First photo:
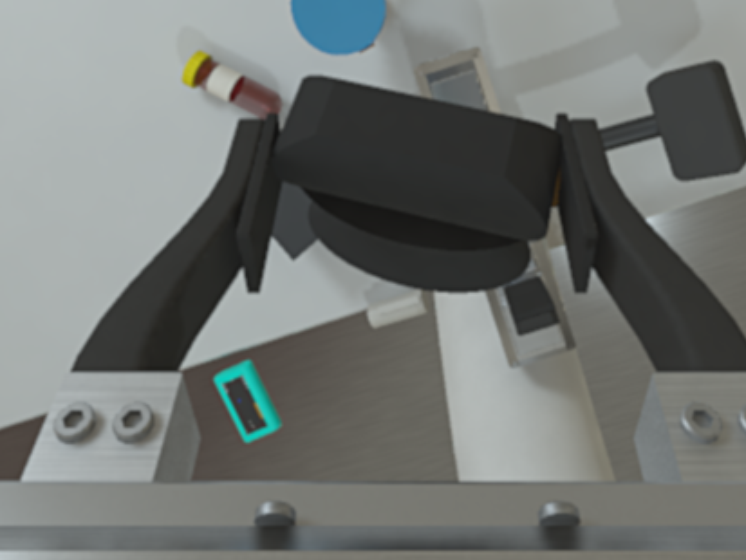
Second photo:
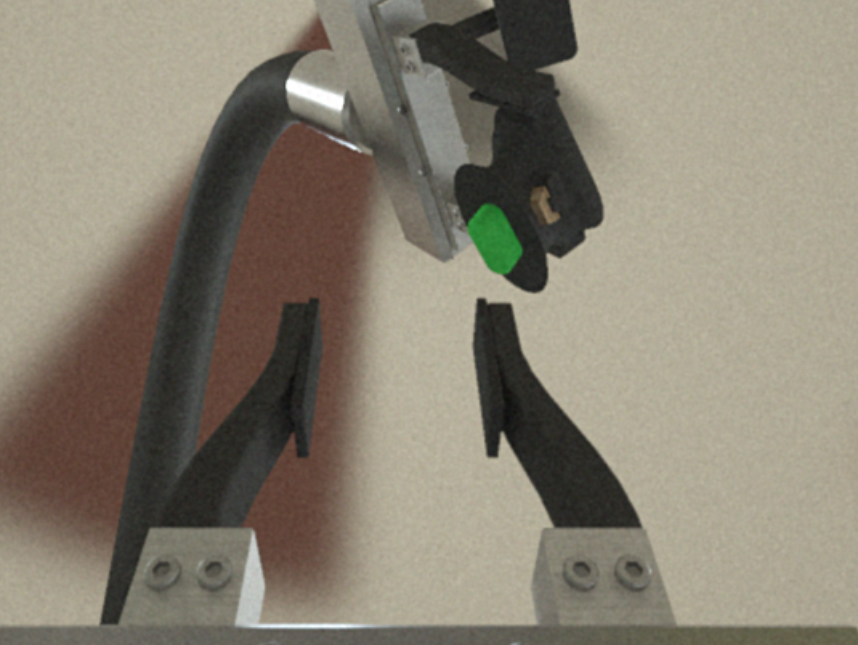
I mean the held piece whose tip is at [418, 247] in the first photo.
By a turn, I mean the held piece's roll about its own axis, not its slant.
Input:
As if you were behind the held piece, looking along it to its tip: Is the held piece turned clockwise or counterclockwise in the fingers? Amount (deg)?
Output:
14 deg clockwise
